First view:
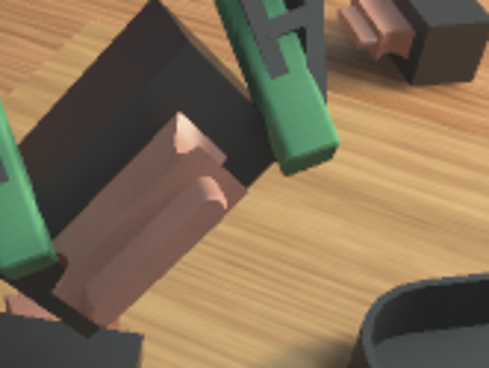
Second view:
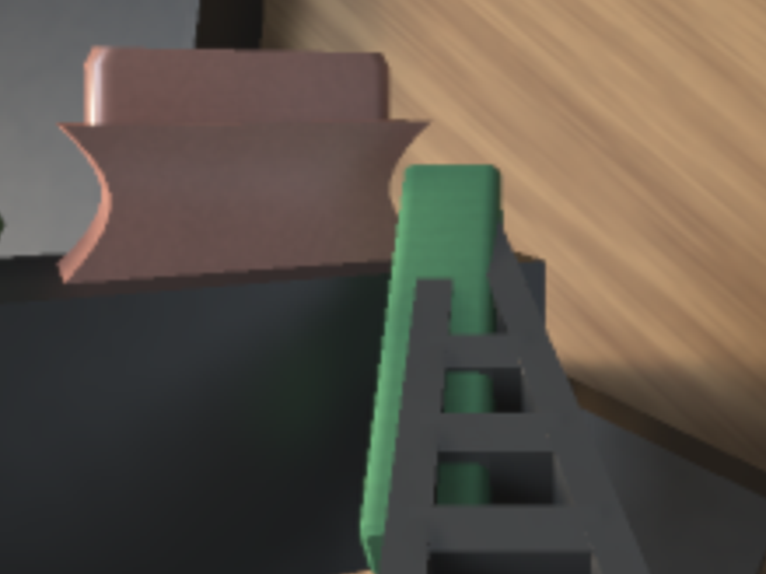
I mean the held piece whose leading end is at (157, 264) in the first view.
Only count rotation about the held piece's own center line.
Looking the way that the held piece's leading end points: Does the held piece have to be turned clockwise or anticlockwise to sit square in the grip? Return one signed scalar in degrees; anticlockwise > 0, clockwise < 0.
27
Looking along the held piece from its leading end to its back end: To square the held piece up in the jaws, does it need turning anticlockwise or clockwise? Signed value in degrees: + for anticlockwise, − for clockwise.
-27
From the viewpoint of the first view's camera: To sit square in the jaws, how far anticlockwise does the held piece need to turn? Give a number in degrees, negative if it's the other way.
-27
